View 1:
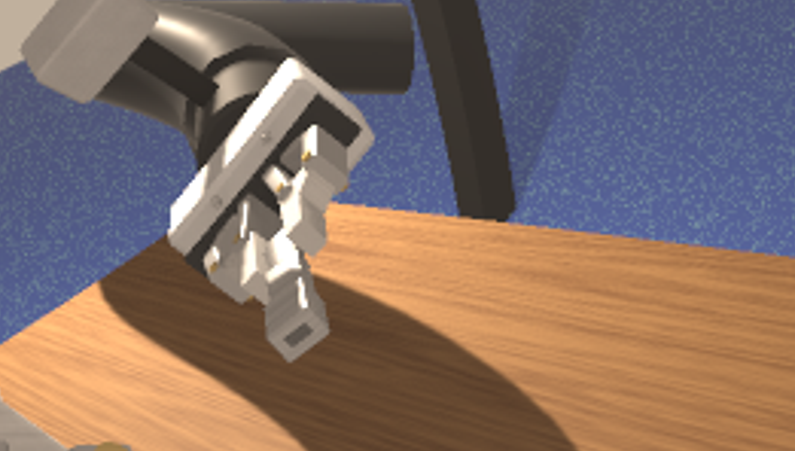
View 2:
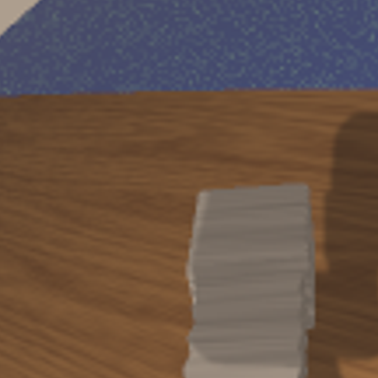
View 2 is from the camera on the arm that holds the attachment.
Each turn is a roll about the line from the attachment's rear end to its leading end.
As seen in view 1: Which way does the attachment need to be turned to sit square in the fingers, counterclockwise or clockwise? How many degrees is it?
9.8 degrees counterclockwise
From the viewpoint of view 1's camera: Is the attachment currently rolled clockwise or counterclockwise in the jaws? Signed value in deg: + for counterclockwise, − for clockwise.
-9.8
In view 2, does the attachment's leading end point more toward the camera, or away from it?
Away
